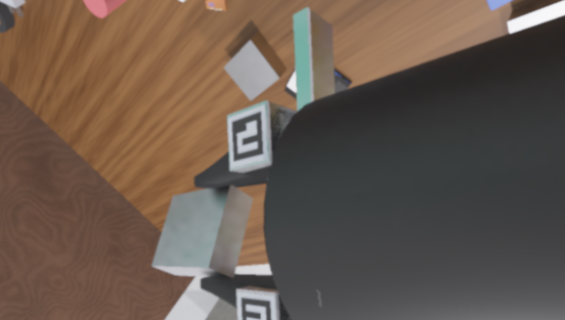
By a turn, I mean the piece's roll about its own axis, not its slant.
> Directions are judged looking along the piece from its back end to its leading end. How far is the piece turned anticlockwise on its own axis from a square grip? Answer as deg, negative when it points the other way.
-23.6
